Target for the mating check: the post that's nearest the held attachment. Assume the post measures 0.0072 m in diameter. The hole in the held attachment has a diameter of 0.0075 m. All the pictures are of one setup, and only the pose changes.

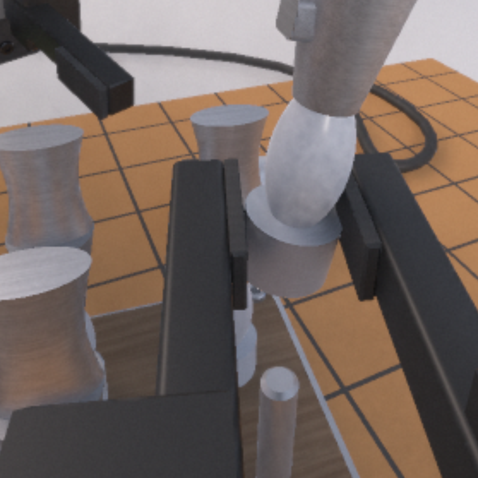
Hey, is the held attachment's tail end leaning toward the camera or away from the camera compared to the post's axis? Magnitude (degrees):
away, 1 deg
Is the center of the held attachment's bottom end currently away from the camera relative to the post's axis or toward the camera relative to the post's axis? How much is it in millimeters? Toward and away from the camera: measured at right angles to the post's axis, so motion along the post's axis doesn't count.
0 mm
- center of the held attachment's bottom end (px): (280,262)
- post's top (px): (279,379)
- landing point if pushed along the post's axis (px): (273,377)

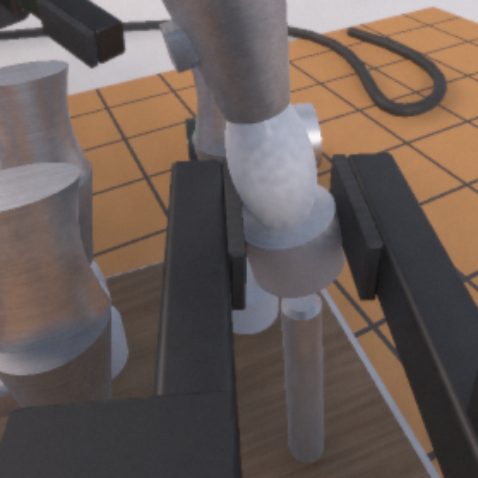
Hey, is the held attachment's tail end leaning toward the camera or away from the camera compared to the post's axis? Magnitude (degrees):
toward, 1 deg
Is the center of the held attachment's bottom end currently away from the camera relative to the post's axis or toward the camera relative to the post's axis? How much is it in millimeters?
0 mm
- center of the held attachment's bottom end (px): (298,260)
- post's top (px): (301,299)
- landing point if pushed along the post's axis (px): (300,299)

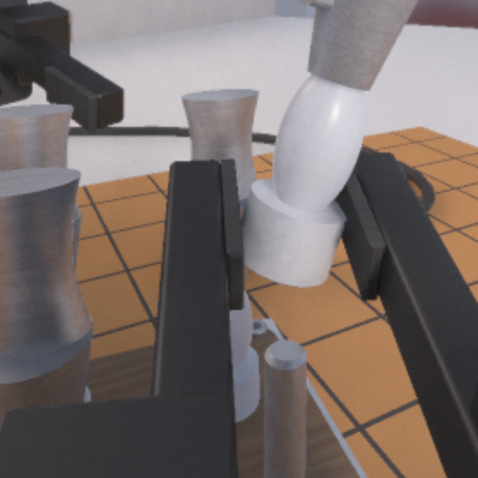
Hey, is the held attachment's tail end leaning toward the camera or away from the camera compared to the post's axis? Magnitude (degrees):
away, 4 deg
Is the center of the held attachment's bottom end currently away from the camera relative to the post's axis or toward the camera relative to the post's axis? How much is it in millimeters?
toward, 1 mm
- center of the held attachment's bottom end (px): (280,260)
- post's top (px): (285,349)
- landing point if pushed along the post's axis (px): (279,353)

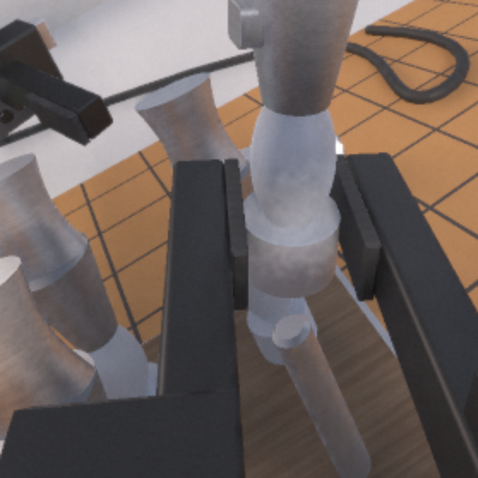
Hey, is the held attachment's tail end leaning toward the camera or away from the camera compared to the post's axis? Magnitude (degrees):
toward, 7 deg
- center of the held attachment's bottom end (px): (287,263)
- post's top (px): (289,326)
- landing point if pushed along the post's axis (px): (312,319)

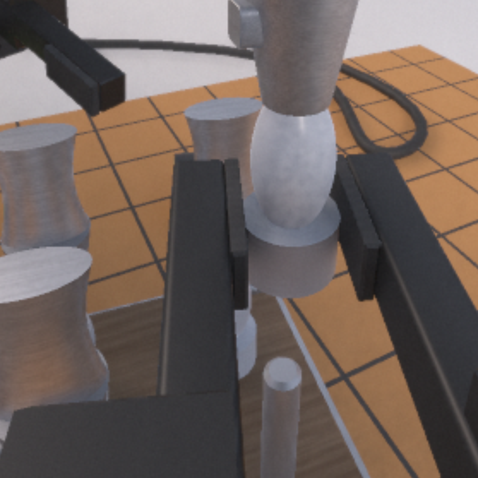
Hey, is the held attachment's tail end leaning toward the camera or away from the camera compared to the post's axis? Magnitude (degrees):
0 deg
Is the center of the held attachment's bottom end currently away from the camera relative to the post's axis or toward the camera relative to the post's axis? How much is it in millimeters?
0 mm
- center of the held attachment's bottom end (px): (287,263)
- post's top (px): (282,369)
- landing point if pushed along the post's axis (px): (282,369)

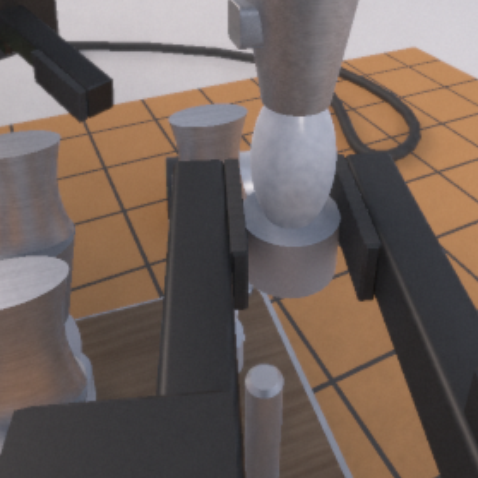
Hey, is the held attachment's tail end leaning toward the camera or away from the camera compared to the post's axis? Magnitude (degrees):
0 deg
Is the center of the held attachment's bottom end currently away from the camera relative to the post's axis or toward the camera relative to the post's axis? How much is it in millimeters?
away, 1 mm
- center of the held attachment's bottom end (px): (287,263)
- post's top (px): (264,377)
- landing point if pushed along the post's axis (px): (282,375)

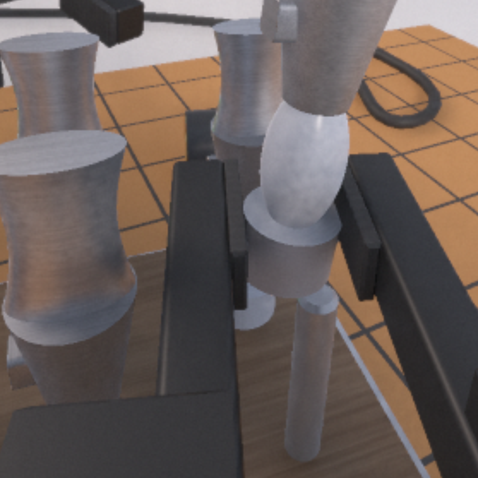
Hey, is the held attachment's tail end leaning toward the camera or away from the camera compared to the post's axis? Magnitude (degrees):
away, 2 deg
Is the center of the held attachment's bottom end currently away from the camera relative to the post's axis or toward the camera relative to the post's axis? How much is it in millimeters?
toward, 1 mm
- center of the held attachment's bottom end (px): (282,263)
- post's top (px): (318,293)
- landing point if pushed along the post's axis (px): (280,294)

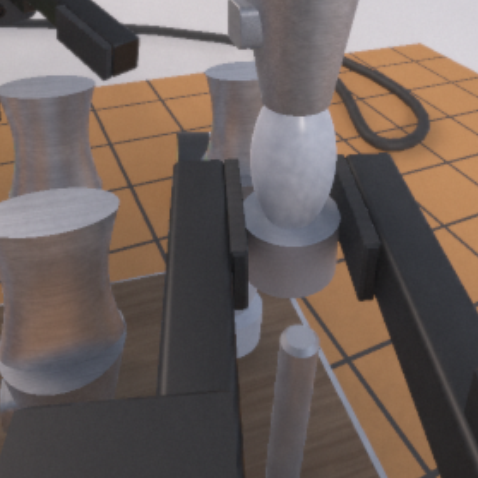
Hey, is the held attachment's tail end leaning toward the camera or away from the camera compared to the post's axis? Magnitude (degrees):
toward, 1 deg
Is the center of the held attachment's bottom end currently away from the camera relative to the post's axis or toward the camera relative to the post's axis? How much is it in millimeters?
toward, 1 mm
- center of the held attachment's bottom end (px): (287,263)
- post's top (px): (300,336)
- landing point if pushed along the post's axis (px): (279,336)
